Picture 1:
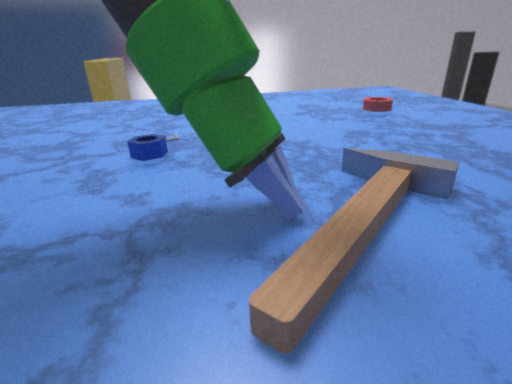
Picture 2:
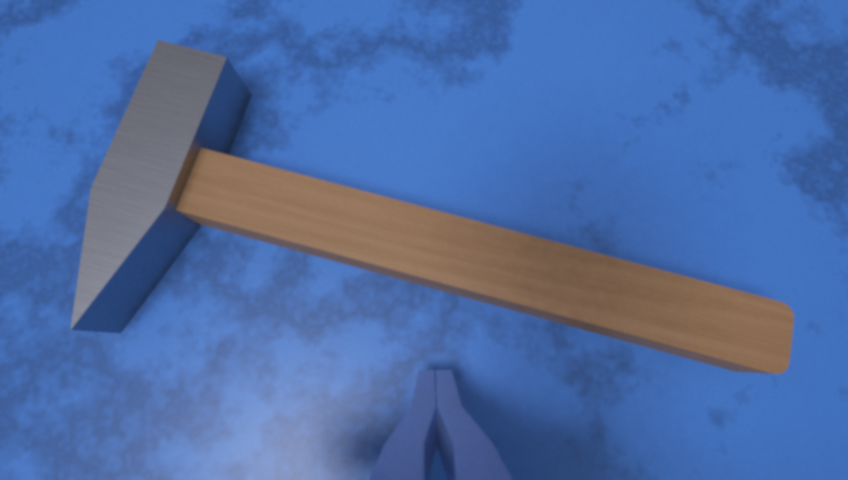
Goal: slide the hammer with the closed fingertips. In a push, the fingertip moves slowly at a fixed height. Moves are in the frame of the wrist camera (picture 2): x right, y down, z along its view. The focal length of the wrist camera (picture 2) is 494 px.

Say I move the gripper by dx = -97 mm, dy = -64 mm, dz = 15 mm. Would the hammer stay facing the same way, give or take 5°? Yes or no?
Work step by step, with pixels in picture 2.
The push goes from (435, 390) to (156, 193).
In picture 2, it goes mostly left.
The center of mass is at (202, 177). Projected to the push's height, it's at (211, 184).
The push's line passes below the center of mass.
Pushing left, below the center of mass, turns it clockwise.
Answer: No

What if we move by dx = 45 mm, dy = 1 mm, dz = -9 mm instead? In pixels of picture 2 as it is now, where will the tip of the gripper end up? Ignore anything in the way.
(584, 403)

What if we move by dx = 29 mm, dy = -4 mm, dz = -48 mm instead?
(569, 436)
